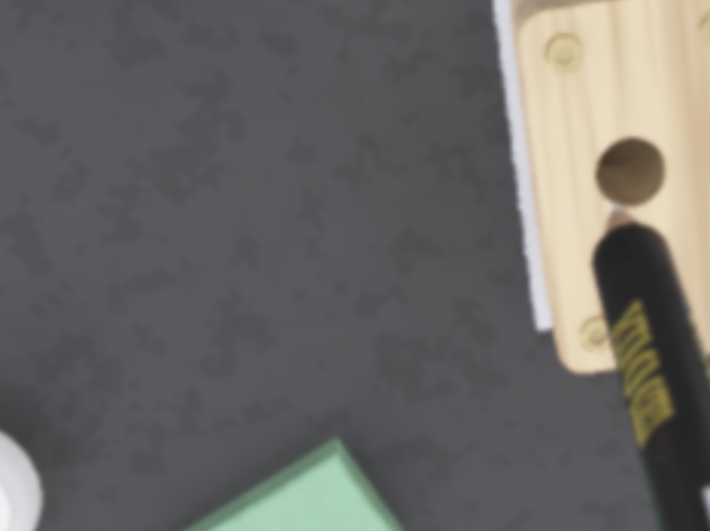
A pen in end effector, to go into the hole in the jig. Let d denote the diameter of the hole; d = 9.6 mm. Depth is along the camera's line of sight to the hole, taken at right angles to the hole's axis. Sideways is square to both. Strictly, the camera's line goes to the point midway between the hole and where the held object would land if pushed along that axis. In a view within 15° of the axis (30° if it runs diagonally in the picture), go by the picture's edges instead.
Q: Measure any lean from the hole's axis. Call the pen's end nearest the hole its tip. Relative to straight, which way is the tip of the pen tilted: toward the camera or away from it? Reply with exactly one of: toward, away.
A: toward

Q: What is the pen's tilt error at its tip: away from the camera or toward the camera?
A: The tip is off by 4° toward the camera.

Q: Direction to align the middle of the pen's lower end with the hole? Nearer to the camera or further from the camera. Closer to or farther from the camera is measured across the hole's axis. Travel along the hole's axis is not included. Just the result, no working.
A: Further

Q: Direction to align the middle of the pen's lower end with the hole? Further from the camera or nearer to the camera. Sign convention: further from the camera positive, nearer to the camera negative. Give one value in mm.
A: 7
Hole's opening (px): (630, 172)
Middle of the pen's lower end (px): (615, 207)
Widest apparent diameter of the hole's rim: 74 px
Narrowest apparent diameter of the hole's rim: 69 px
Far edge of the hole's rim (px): (643, 205)
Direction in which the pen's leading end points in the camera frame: [-0.01, -0.55, 0.84]
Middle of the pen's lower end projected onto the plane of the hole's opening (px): (587, 133)
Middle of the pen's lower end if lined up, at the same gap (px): (662, 250)
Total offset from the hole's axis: 8 mm
